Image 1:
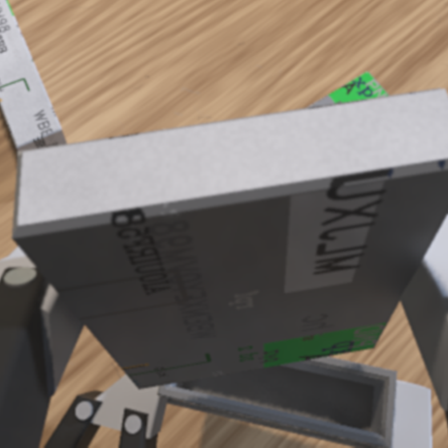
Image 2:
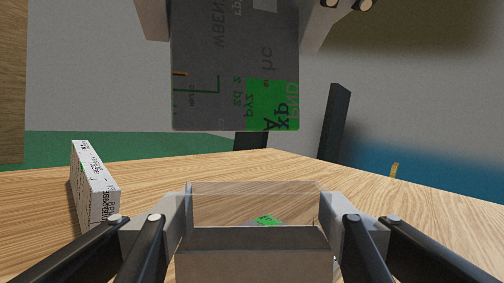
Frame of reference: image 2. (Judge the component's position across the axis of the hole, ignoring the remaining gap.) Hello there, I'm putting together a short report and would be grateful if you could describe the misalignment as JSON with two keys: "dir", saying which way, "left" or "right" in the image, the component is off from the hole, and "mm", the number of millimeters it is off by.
{"dir": "left", "mm": 6.6}

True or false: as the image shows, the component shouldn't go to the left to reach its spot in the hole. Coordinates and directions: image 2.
True

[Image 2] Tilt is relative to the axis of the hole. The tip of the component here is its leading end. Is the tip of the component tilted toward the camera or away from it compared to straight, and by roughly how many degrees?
Toward the camera, 7°

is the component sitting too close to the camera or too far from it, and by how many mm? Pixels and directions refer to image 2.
too far from the camera, 6.2 mm

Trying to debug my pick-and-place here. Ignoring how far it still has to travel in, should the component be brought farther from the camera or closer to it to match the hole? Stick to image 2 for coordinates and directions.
Closer

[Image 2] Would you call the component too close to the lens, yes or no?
No
